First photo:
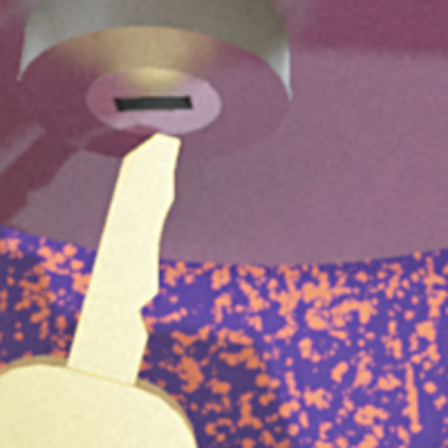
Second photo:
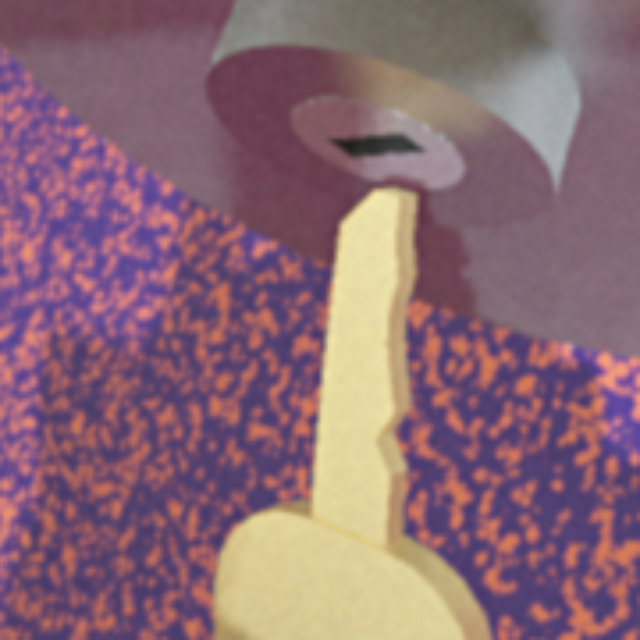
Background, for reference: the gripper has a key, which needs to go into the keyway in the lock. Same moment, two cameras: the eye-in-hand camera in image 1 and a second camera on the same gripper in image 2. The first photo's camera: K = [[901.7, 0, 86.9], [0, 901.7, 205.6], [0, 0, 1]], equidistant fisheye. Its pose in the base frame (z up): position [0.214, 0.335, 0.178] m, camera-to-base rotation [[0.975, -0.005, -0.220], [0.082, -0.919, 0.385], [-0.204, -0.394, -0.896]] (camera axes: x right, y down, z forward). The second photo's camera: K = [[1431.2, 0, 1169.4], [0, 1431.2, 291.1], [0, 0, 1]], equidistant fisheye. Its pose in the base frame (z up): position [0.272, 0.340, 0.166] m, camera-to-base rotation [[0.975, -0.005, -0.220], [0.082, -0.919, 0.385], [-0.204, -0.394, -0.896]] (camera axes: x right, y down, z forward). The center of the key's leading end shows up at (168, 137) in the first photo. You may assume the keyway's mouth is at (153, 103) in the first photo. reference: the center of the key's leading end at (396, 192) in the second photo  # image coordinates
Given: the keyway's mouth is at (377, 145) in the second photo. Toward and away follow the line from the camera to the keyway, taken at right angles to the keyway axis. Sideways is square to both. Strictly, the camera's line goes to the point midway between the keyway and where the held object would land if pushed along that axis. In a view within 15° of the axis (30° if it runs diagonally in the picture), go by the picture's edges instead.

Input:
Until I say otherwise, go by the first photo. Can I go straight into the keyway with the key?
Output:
Not yet. Swing the key's tail end 12 degrees right and 31 degrees to the near side, pivoting on its tip. Twist it 13 degrees counterclockwise, as seen from its tail end. Shift the key 2 mm left and 2 mm to the near side. Then push it straight in.
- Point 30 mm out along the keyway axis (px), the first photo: (133, 417)
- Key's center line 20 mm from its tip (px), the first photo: (113, 330)
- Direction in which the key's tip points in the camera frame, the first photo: [0.26, -0.95, -0.16]
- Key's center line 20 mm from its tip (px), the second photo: (361, 468)
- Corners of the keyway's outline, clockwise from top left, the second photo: (327, 139), (403, 131), (428, 152), (352, 158)
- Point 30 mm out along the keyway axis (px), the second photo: (259, 581)
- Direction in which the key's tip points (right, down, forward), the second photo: [0.26, -0.95, -0.16]
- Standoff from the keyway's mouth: 3 mm
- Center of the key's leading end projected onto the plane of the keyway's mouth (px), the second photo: (407, 157)
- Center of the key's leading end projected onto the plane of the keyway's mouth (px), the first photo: (169, 112)

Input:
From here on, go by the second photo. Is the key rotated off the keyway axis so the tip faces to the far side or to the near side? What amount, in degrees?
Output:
Near side, 32 degrees
